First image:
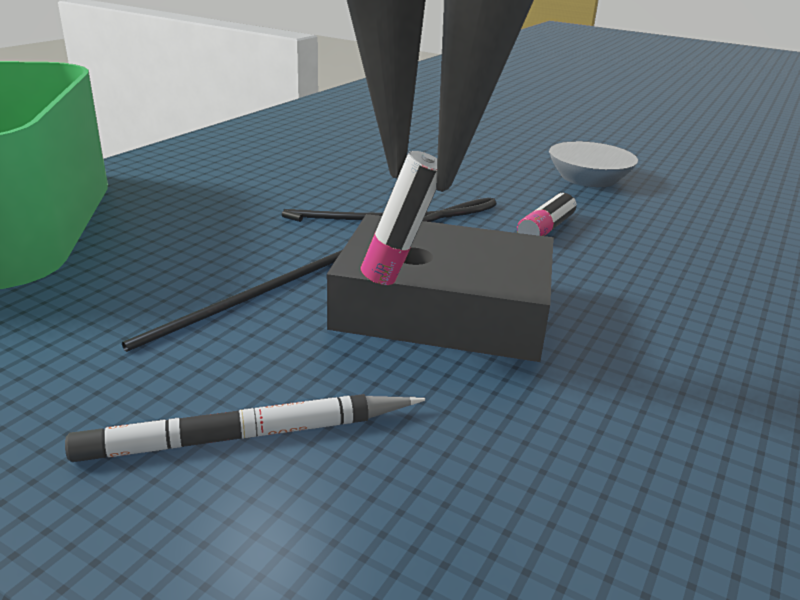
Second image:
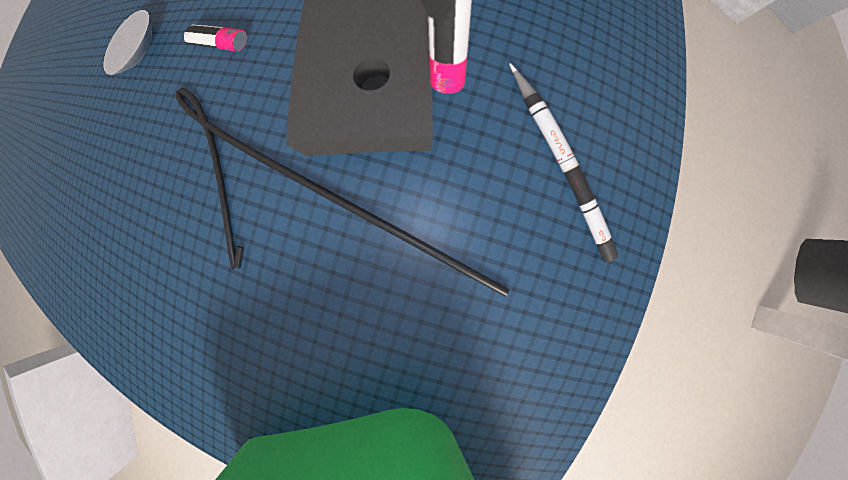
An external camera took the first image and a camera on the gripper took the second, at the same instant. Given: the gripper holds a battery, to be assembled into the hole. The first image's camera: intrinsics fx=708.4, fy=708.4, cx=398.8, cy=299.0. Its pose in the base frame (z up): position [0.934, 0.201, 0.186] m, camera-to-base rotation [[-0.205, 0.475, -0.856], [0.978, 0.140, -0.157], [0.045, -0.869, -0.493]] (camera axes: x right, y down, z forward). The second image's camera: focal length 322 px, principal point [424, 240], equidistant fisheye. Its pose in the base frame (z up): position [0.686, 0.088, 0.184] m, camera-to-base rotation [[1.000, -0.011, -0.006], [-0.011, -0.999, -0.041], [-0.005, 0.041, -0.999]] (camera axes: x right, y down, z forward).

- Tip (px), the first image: [378, 274]
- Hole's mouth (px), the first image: [413, 255]
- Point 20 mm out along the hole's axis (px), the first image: [416, 212]
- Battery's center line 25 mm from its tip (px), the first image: [401, 219]
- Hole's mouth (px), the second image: [371, 74]
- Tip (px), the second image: [447, 81]
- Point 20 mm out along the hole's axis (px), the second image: [363, 52]
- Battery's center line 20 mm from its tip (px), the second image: [448, 45]
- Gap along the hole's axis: 6.4 mm
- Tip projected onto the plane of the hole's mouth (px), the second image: [446, 87]
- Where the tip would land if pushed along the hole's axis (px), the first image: [377, 289]
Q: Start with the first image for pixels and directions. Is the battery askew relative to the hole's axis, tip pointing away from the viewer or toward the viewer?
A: Away
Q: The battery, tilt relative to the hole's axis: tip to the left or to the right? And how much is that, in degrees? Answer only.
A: 19° left
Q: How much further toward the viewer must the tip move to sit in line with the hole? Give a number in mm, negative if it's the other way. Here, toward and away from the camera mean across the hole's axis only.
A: -31.0
